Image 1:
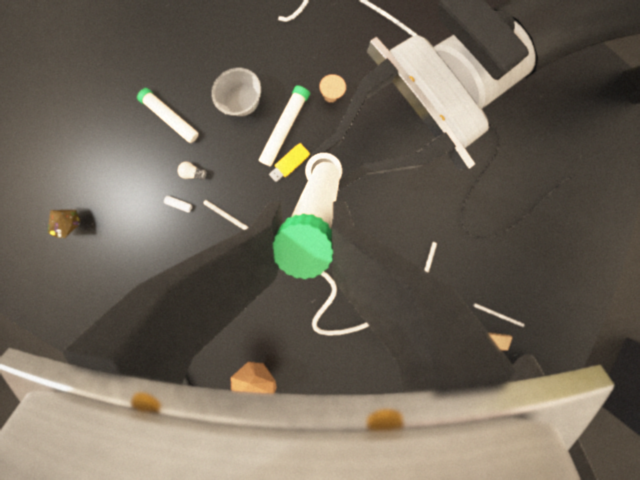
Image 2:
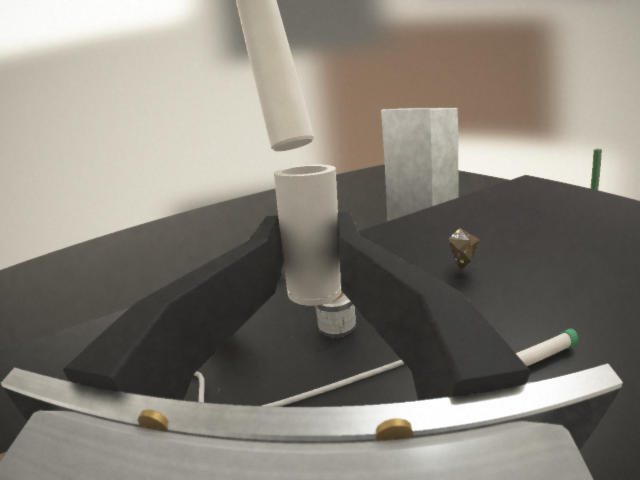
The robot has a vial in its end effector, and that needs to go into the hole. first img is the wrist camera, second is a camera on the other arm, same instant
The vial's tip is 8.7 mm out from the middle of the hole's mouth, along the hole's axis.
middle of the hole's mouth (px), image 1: (323, 170)
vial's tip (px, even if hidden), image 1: (326, 174)
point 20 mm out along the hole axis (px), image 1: (324, 167)
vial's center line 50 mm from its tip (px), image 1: (317, 202)
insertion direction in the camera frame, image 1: [0.00, -0.10, 0.99]
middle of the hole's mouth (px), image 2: (304, 169)
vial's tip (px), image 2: (293, 145)
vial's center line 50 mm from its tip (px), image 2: (262, 24)
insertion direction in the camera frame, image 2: [0.07, 0.93, 0.37]
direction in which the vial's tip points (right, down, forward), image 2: [0.25, 0.96, 0.08]
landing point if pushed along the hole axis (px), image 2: (295, 170)
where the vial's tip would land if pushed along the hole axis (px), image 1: (326, 176)

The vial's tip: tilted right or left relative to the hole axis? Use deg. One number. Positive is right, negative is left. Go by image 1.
6

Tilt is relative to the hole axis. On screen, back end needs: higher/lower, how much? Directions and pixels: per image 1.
Higher, 19°

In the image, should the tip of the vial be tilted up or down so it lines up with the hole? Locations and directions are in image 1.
down

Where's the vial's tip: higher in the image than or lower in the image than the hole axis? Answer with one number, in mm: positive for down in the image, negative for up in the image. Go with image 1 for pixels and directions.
3

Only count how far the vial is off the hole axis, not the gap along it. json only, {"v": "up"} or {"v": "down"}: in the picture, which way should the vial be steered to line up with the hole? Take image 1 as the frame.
{"v": "up"}

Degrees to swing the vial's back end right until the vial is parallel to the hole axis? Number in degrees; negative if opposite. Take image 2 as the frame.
10

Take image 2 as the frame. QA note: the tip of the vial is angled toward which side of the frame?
Right
